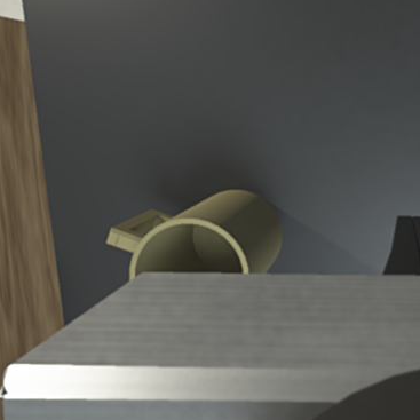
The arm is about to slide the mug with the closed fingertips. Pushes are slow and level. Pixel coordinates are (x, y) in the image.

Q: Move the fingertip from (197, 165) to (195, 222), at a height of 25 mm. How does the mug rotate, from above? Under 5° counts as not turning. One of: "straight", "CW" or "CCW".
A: CCW
